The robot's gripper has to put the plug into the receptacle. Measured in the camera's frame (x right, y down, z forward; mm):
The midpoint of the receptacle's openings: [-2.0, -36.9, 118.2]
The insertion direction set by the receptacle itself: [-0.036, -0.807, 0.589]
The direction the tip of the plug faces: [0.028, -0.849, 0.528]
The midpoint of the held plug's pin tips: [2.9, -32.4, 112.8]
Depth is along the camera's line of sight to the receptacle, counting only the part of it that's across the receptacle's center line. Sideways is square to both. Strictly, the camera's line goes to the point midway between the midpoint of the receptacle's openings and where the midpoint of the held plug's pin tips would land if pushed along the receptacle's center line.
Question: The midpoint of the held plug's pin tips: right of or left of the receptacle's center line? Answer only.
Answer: Right
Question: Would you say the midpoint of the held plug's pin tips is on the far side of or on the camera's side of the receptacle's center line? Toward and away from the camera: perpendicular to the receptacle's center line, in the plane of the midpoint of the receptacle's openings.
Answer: Camera's side
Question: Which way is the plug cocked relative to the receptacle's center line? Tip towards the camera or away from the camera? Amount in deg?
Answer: Towards, 4 deg
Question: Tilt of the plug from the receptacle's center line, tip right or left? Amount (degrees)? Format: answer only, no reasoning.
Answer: Right, 4 deg
